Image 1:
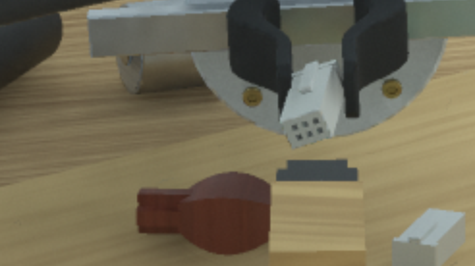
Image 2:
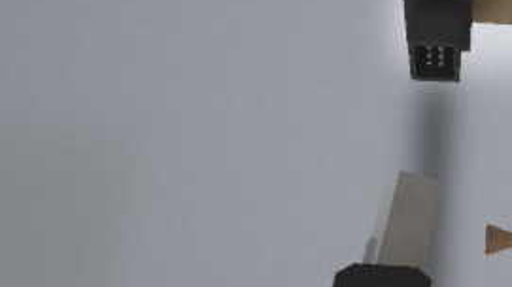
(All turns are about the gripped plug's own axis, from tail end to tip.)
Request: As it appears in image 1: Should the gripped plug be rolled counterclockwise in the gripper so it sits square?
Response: no

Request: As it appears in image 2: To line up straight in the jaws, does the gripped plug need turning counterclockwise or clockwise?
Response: counterclockwise

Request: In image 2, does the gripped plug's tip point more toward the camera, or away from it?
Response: away

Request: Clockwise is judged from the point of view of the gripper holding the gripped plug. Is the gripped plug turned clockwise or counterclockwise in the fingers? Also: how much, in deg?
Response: clockwise, 19°
